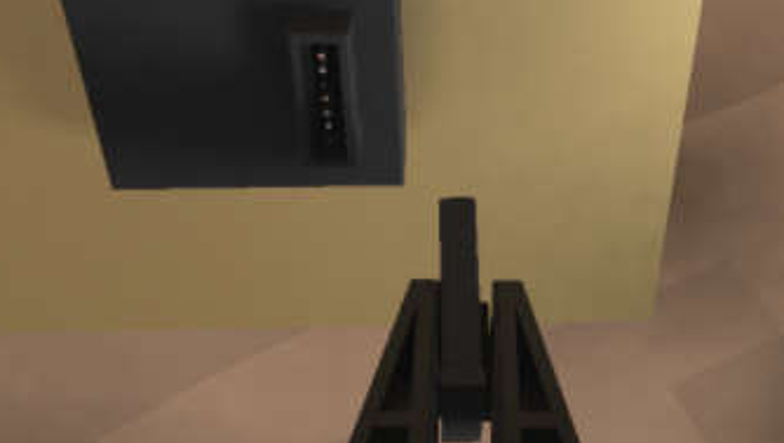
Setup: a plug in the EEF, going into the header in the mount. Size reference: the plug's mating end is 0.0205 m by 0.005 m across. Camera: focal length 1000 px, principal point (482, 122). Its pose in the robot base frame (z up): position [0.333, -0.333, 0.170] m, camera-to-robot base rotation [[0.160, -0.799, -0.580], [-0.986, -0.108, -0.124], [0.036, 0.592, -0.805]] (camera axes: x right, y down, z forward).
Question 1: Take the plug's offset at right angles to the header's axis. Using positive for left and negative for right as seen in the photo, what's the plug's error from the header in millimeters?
-20.2 mm
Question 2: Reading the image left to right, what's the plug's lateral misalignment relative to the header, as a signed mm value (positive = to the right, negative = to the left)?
+20.2 mm
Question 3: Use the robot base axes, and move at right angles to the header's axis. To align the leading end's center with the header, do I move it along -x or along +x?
+x
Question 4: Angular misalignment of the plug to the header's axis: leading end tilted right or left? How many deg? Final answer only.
left, 2°
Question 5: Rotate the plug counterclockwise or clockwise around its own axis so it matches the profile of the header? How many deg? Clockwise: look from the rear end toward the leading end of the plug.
0°
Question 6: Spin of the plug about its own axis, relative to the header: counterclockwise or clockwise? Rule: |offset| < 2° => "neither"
neither
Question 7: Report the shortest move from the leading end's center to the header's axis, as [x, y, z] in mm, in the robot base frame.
[10.8, 20.9, 0.0]
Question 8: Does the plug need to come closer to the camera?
Yes.
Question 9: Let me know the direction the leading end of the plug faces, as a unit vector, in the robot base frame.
[0.31, 0.06, -0.95]
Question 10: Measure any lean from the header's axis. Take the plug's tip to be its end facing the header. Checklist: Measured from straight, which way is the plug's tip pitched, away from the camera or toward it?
The tip is pitched 18° toward the camera.
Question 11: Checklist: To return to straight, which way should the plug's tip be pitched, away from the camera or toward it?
The tip should be pitched 18° away from the camera.
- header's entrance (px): (324, 104)
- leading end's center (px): (456, 232)
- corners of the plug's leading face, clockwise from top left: (439, 196), (475, 195), (472, 265), (439, 265)
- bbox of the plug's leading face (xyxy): [439, 195, 475, 265]
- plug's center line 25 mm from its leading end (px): (461, 401)
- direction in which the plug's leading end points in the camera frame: [-0.04, -0.82, 0.58]
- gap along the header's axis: 12.8 mm
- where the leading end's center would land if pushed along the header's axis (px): (455, 176)
